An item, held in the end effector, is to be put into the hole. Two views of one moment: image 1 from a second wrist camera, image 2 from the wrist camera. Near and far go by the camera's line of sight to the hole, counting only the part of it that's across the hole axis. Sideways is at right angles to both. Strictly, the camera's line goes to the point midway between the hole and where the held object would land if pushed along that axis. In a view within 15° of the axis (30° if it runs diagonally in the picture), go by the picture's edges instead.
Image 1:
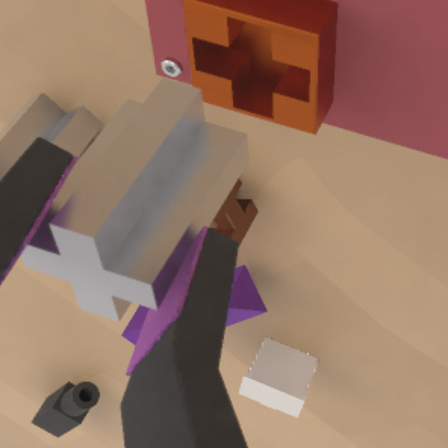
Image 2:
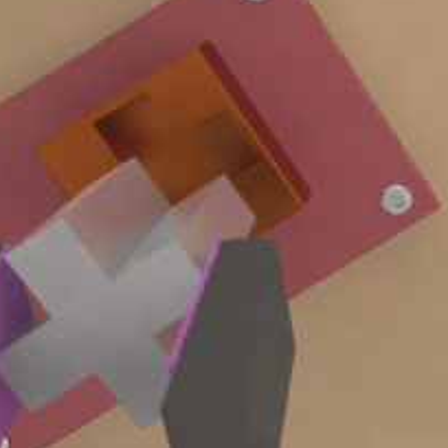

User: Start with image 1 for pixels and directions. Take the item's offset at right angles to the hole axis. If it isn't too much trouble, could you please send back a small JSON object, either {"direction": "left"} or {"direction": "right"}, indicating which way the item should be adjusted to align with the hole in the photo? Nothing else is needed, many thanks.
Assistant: {"direction": "right"}
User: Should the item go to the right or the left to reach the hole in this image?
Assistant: The right
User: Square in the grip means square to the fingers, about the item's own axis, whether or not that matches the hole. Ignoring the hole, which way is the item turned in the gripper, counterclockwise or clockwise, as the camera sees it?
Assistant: It's turned counterclockwise in the gripper.
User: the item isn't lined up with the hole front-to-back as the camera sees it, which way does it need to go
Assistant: back, away from the camera
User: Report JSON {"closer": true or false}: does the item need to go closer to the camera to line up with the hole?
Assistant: {"closer": false}
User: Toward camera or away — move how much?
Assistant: 4.3 mm away from the camera.
